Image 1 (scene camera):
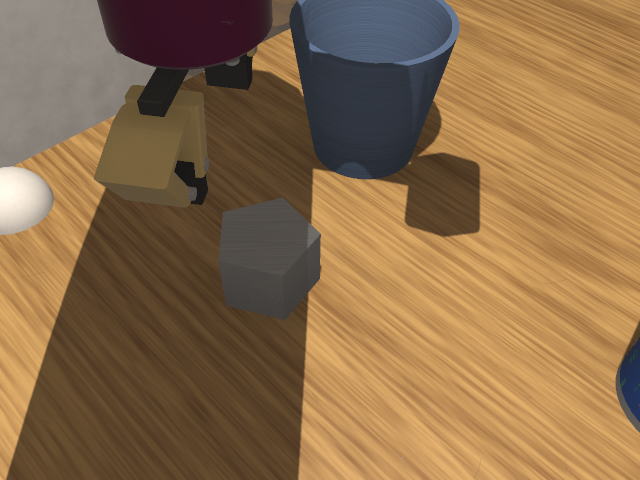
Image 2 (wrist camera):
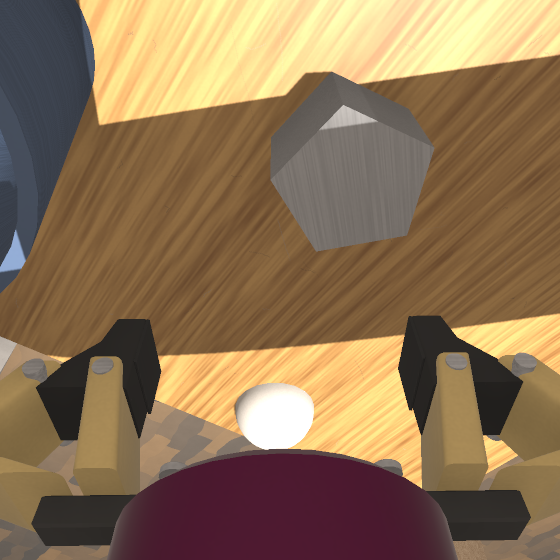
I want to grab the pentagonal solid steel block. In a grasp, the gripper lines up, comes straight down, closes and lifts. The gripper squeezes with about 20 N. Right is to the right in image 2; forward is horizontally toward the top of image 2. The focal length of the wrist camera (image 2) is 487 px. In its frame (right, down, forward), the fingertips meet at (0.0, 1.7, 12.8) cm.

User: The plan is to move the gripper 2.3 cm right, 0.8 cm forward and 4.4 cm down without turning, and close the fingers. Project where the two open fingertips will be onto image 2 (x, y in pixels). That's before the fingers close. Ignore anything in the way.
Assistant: (249, 230) and (449, 228)

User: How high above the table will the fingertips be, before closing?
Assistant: 2.2 cm

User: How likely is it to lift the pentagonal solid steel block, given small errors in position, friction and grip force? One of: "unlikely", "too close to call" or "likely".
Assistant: likely

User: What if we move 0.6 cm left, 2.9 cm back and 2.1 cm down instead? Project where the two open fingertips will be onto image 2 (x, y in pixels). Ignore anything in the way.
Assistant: (162, 361) and (356, 359)

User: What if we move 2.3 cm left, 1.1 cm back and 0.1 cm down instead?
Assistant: (78, 373) and (312, 370)
